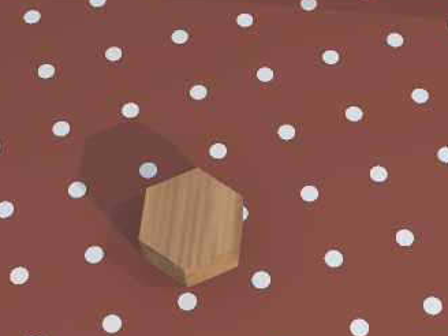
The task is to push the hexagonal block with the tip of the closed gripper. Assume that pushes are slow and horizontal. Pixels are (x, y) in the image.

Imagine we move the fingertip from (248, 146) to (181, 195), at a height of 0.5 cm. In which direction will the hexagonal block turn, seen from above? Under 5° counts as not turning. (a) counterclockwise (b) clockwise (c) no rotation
a

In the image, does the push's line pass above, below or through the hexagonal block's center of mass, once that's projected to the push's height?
Above it

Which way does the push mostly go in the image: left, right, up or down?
left
